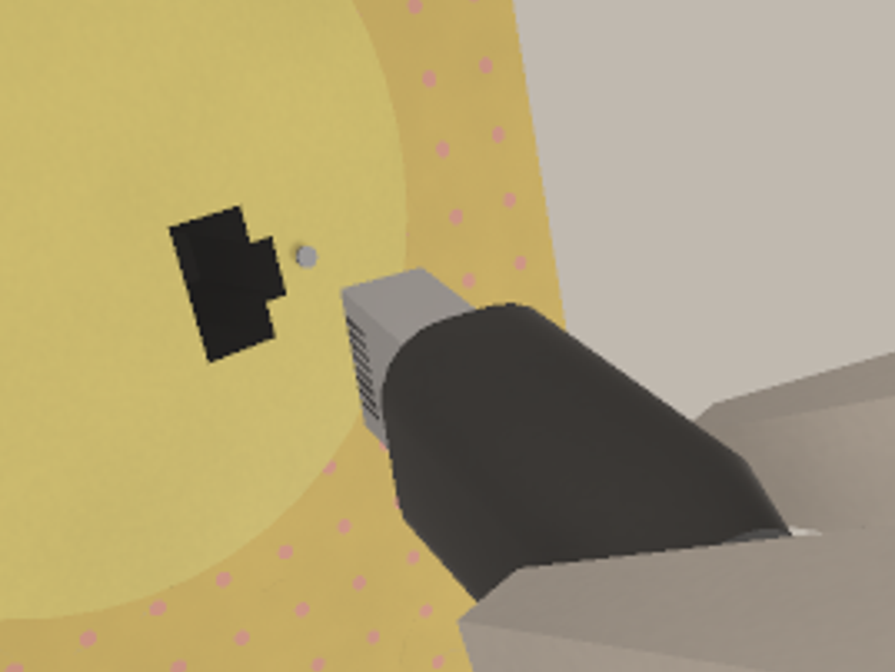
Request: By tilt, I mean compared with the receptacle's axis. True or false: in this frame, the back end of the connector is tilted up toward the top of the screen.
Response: False

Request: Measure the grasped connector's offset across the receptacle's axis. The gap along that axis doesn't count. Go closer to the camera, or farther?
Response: Closer.

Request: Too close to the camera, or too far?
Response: Too far.

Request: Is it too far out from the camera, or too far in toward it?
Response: Too far out from the camera, 2.4 mm.

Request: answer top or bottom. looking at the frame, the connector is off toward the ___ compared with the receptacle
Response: bottom

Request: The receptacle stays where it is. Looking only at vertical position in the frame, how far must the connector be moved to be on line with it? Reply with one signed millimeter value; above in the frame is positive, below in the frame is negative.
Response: +2.3 mm

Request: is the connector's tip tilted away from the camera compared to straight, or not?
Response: yes
